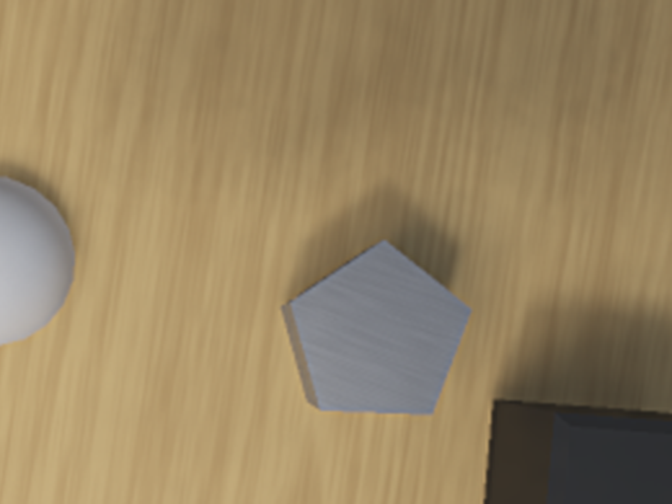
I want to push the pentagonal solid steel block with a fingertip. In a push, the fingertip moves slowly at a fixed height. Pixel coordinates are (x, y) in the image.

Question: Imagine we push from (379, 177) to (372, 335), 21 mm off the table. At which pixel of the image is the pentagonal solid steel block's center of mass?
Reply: (368, 335)

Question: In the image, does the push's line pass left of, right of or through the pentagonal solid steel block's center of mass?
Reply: Through it

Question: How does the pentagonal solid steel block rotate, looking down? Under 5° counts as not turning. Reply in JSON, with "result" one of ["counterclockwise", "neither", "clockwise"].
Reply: {"result": "neither"}
